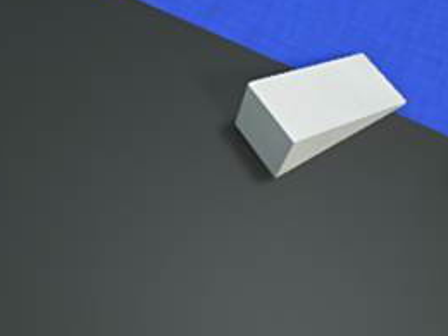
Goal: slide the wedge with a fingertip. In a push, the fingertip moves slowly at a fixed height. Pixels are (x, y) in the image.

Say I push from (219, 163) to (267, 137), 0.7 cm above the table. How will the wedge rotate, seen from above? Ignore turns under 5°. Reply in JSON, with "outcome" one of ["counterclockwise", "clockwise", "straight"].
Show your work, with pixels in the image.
In the image, it goes mostly right.
The center of mass is at (309, 111). Projected to the push's height, it's at (306, 116).
The push's line passes through the center of mass.
Pushing right, through the center of mass, slides it with almost no turn.
Answer: {"outcome": "straight"}
